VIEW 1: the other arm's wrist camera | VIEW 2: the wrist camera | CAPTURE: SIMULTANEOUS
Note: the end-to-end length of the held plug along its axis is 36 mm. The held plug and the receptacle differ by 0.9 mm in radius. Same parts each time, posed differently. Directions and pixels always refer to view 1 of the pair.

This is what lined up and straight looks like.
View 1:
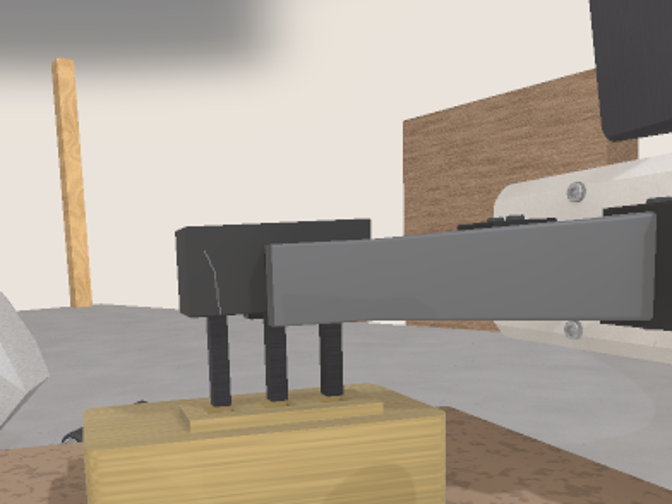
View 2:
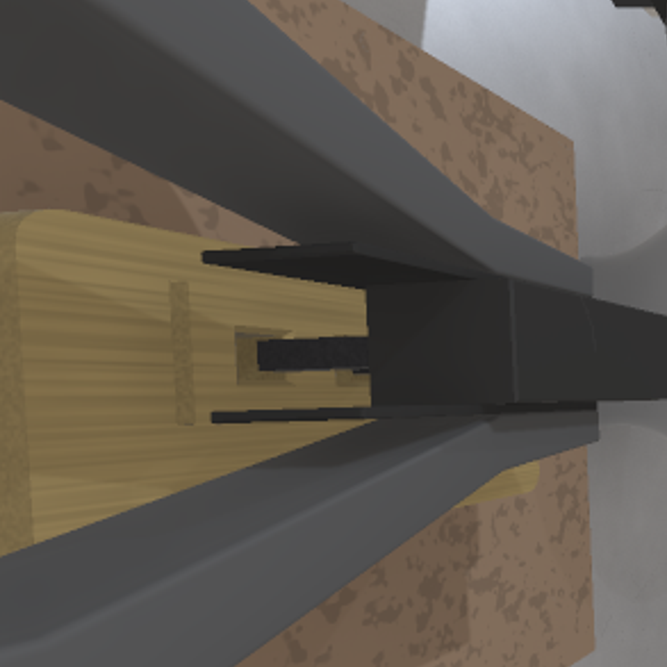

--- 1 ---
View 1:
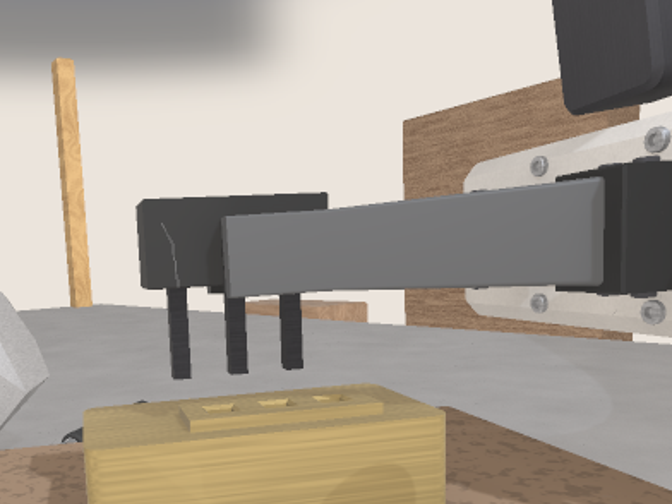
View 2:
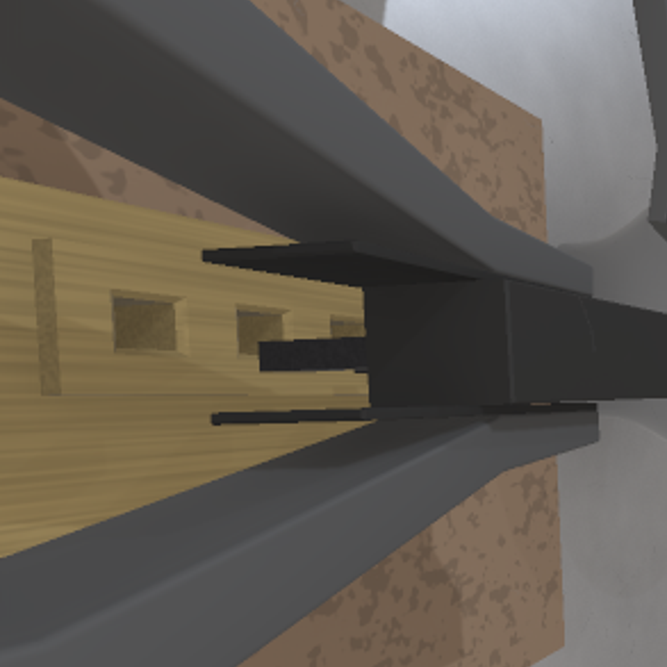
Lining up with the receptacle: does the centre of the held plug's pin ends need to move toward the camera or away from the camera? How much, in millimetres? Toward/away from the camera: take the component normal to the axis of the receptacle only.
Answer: Toward, 1 mm

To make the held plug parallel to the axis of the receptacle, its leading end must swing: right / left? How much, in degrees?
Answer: 0 deg

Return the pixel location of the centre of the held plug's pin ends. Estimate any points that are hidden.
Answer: [237, 372]

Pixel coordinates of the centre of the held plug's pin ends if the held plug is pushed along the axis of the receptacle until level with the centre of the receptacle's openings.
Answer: [239, 403]
